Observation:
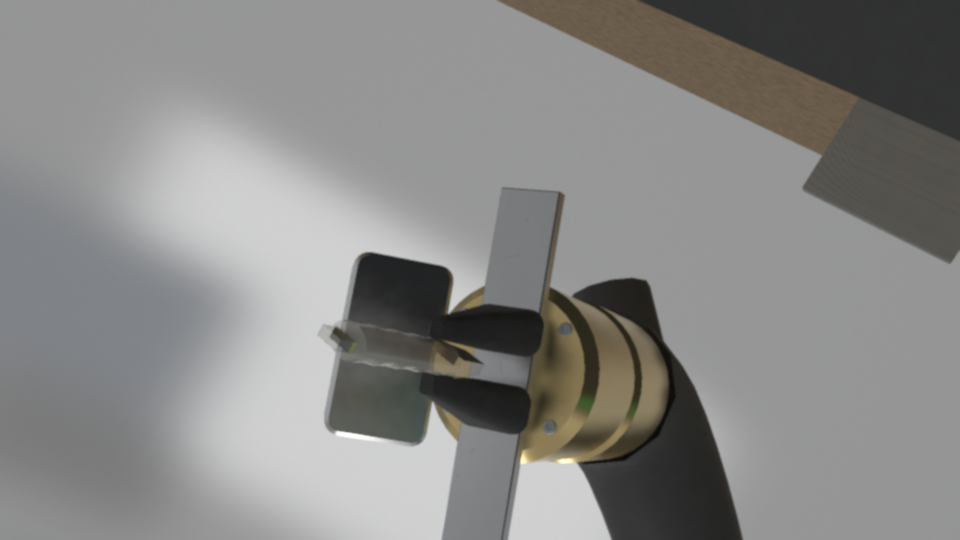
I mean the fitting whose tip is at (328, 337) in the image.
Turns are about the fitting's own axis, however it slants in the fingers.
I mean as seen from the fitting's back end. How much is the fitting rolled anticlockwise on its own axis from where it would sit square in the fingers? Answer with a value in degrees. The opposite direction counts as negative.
+24

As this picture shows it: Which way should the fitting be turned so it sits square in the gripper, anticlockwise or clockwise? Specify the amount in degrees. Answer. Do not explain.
24° anticlockwise

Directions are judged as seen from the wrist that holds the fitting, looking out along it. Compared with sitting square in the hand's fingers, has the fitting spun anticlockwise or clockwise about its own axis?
anticlockwise
